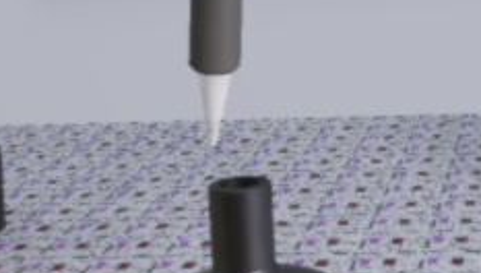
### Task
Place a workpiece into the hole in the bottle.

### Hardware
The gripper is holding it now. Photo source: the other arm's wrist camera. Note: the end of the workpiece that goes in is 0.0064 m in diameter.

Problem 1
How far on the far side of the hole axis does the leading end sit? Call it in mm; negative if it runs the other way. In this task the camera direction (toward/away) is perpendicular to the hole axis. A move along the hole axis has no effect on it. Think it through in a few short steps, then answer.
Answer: Leading end at (212, 144), hole at (239, 183)
Gap along the axis ≈ 8.4 mm
Pushed straight in, it lands at (214, 187)
Its miss has a component of 2.4 px towards the camera
Scale that way ≈ 1.31 px/mm
Offset = 2.4 / 1.31 = 1.8 mm
Answer: -1.8
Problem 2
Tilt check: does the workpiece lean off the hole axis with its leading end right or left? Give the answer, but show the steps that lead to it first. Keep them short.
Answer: Leading end at (212, 144)
20 mm back along its center line: (215, 44)
If it were straight, that would be at (206, 41)
The difference has a component of 8.5 px right
At about 5.31 px/mm, that's 8.5 / 5.31 = 1.6 mm
Its top leans asin(1.6 / 20) = 5° that way, so its leading end points left
Answer: Left
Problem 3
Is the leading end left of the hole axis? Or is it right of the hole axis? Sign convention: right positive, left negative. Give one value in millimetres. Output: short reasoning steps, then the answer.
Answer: Leading end at (212, 144), hole at (239, 183)
Gap along the axis ≈ 8.4 mm
Pushed straight in, it lands at (214, 187)
Its miss has a component of 25.2 px left
Scale that way ≈ 5.23 px/mm
Offset = 25.2 / 5.23 = 4.8 mm
Answer: -4.8
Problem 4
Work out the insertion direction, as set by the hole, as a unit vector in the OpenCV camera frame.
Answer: [0.04, 1.00, 0.06]
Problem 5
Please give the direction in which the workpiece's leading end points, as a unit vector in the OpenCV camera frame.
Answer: [-0.06, 0.98, 0.19]
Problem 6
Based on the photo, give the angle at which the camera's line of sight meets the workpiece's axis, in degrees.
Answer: 69°
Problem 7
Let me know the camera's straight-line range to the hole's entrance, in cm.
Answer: 27.1 cm
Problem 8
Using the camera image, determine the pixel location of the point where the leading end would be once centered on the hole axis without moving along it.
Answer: (237, 140)
